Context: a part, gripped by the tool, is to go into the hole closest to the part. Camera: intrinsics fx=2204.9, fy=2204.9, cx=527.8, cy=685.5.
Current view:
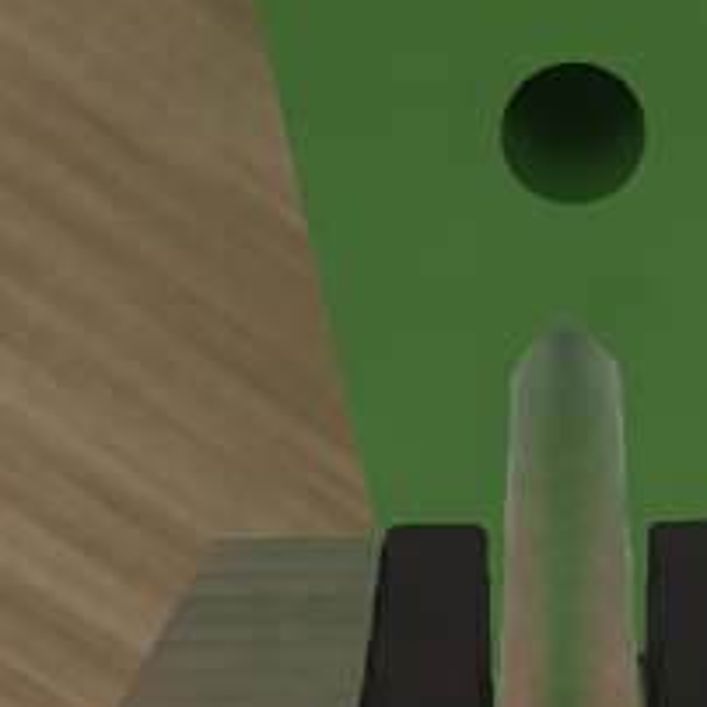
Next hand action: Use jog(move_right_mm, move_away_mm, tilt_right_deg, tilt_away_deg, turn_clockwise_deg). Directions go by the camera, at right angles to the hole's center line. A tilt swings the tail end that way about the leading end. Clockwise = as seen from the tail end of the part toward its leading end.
jog(0.4, -5.3, 0, 0, 0)
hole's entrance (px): (573, 134)
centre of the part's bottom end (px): (565, 319)
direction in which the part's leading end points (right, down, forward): [0.01, -0.54, 0.84]
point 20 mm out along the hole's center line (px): (578, 356)
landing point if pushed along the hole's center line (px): (564, 269)
